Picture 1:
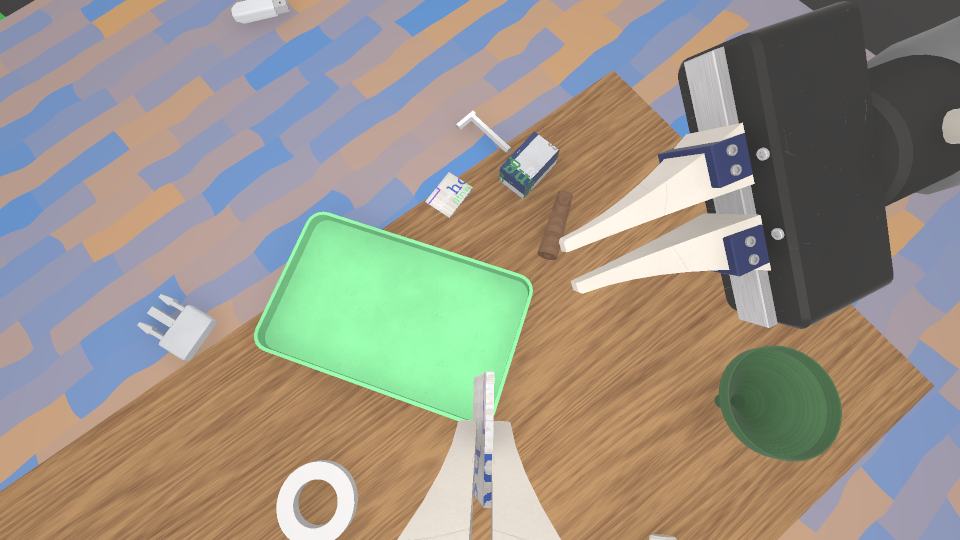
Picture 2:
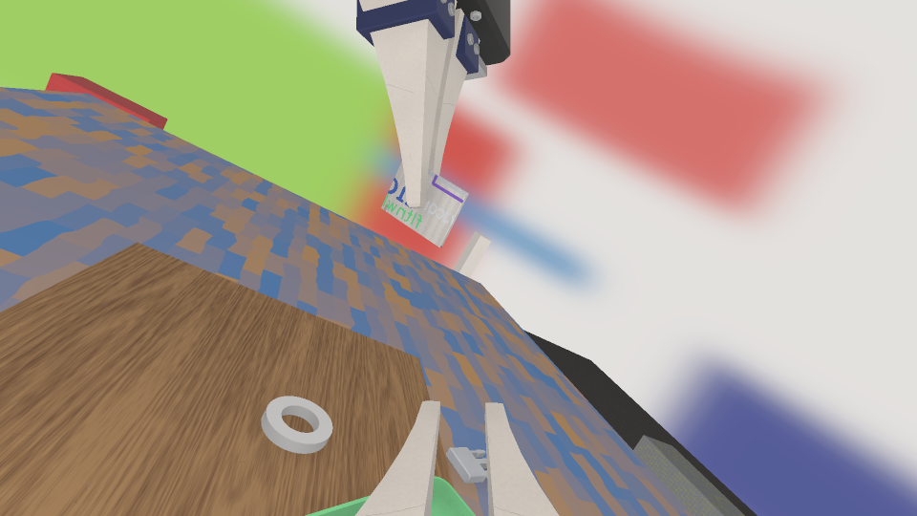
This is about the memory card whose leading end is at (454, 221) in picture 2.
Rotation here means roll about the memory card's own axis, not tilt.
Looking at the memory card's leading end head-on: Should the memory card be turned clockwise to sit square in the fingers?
yes
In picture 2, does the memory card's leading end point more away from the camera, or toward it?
toward
